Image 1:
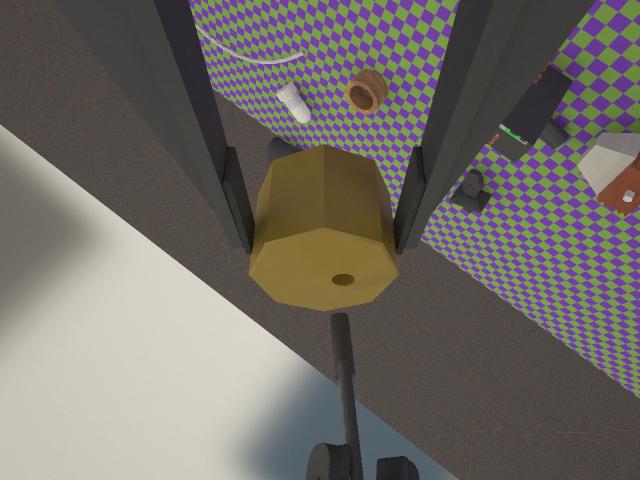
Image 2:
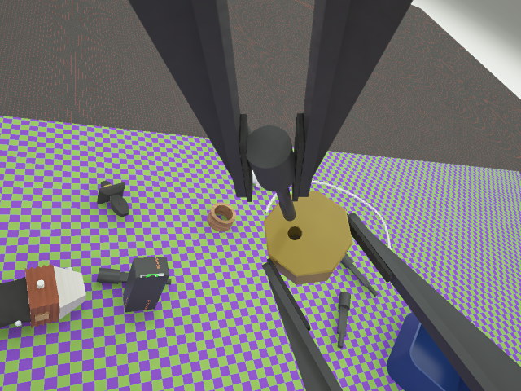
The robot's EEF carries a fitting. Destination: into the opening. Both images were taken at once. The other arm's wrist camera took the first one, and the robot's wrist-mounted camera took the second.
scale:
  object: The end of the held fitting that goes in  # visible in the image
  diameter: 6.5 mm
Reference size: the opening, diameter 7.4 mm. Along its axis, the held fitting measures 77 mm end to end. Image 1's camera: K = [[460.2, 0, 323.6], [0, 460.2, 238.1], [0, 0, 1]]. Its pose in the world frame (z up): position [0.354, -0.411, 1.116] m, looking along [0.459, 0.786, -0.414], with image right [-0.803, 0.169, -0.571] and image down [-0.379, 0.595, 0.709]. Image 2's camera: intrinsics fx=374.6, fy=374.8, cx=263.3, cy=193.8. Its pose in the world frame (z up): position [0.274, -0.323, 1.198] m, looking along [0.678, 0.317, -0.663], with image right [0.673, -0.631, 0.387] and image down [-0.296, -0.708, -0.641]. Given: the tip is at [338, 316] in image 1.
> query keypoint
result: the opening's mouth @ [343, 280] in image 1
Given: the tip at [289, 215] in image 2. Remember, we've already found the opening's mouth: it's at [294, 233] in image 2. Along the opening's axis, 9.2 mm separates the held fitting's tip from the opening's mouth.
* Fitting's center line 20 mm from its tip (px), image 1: [345, 378]
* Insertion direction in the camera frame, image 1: [0.00, -0.80, 0.60]
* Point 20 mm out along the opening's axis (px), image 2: [294, 222]
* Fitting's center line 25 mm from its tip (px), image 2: [284, 199]
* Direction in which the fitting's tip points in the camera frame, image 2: [0.16, 0.34, 0.93]
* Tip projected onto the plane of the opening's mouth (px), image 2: [289, 220]
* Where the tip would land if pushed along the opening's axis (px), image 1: [338, 292]

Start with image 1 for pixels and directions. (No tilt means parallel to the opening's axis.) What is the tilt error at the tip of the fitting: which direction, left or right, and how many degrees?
Left, 4°

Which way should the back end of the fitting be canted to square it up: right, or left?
It should be canted left.

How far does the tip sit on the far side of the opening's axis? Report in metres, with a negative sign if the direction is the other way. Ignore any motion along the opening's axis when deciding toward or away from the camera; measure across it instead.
0.007

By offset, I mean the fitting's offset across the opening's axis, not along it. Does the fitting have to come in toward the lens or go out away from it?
in

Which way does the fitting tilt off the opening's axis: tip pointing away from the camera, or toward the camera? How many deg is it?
Toward, 2°
